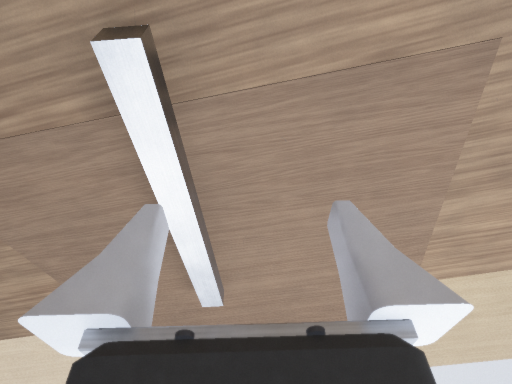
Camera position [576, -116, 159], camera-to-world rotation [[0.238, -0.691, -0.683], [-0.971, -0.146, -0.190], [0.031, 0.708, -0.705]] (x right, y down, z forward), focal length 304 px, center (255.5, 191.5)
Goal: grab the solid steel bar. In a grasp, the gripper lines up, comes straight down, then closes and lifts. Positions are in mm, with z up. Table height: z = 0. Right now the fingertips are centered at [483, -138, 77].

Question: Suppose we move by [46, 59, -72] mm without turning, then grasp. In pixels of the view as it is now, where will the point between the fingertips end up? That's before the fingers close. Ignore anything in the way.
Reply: [138, 6]

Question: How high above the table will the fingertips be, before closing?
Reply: 5 mm

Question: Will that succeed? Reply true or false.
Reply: false

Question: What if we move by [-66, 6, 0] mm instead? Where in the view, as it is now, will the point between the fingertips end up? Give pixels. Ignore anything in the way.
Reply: [212, 289]

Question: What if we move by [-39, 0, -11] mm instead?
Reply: [231, 246]
